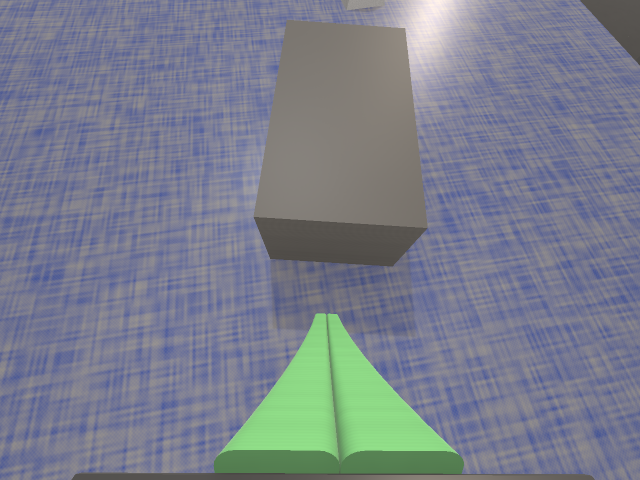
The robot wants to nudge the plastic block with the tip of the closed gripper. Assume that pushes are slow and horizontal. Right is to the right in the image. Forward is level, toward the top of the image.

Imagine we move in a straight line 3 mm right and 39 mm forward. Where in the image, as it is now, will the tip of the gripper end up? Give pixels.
(333, 232)

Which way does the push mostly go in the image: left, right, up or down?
up

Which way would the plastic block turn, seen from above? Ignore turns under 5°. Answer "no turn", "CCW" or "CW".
no turn

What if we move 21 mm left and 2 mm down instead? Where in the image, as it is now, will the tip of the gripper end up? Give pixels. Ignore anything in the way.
(268, 330)

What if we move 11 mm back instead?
(325, 362)

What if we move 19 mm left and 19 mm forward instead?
(274, 279)
